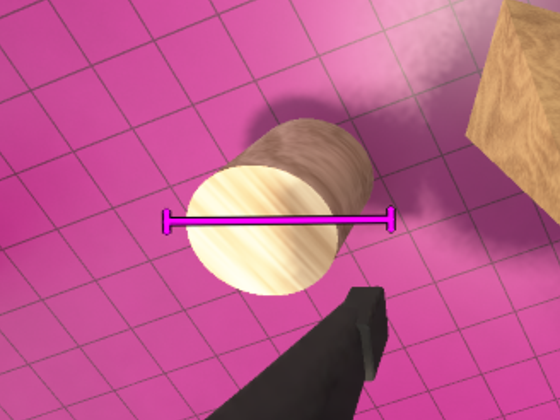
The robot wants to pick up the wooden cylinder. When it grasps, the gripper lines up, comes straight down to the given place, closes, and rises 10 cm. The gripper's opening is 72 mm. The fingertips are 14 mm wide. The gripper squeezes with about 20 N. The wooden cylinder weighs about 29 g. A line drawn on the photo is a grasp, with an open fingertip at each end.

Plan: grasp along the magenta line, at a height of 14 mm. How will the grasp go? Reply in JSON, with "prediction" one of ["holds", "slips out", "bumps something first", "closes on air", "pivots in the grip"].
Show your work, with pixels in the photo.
Open fingertips: (166, 221) and (390, 219)
Way in: clear.
The fingers overlap it by 22 mm from their tips.
Width at the pads: 40 mm
Once gripped, the pads press on it about 10° from head-on.
Weight: about 29 g
Center of mass: (291, 200), 9 mm horizontally from the middle of where it's gripped
The pads can hold that.
Answer: {"prediction": "holds"}
